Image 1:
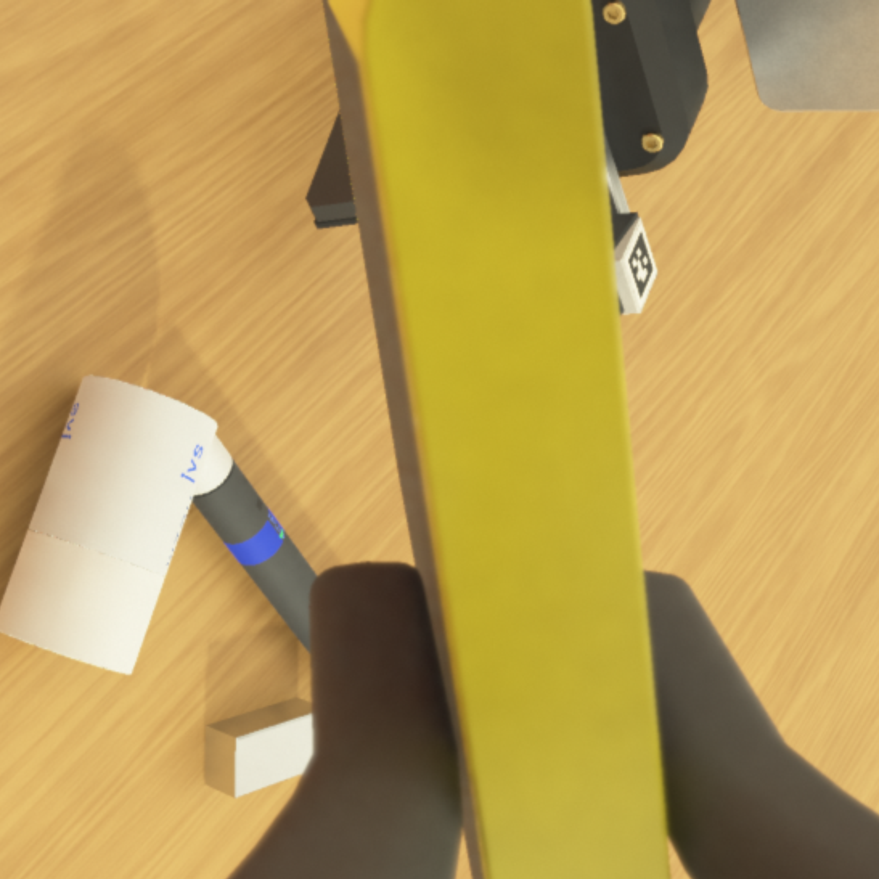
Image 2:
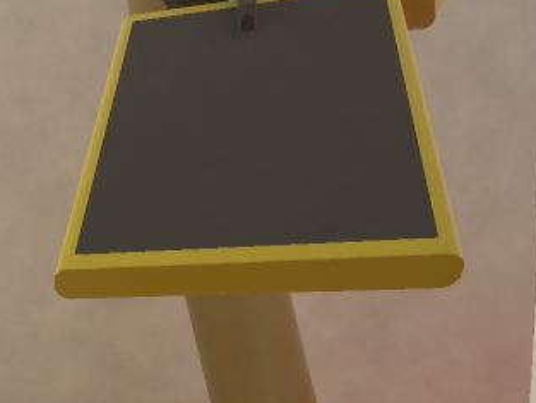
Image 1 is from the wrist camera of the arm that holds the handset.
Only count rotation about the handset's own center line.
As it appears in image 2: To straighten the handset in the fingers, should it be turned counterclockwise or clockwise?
Counterclockwise
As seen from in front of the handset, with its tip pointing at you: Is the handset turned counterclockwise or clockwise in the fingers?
Clockwise
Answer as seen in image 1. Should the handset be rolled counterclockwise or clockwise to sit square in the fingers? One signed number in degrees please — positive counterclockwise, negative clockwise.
-11.6
